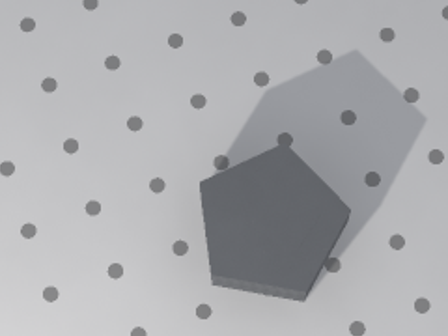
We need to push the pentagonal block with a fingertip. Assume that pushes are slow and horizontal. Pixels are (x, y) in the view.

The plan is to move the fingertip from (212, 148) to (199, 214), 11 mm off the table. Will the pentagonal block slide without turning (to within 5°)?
No.
